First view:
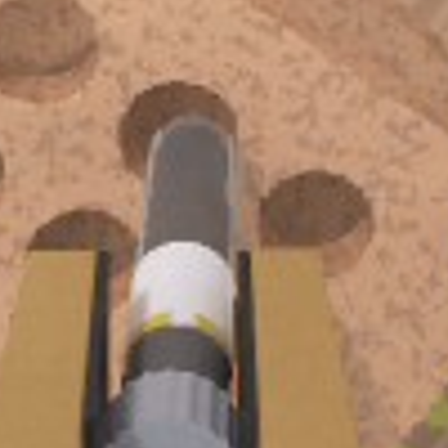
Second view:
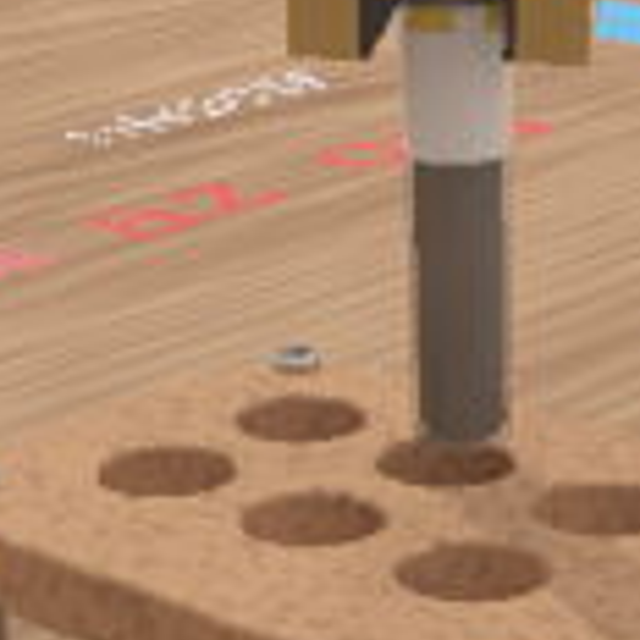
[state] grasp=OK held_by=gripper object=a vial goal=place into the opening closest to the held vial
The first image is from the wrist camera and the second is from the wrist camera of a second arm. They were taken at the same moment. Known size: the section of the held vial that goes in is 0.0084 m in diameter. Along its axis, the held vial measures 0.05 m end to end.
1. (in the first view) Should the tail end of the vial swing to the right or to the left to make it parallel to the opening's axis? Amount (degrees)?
1° right
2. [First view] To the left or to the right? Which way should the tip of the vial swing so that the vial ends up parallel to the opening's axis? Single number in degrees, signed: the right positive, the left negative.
-1
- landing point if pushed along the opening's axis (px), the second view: (463, 461)
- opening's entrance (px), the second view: (445, 460)
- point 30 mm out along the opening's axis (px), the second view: (444, 106)
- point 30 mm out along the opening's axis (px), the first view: (170, 316)
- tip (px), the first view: (193, 151)
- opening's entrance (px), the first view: (178, 140)
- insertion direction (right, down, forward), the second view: [0.02, 0.93, 0.36]
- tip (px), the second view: (463, 437)
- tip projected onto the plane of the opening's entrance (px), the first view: (193, 141)
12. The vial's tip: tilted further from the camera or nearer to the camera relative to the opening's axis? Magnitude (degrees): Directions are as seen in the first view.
1° further
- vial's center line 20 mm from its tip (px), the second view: (458, 202)
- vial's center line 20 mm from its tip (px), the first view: (185, 261)
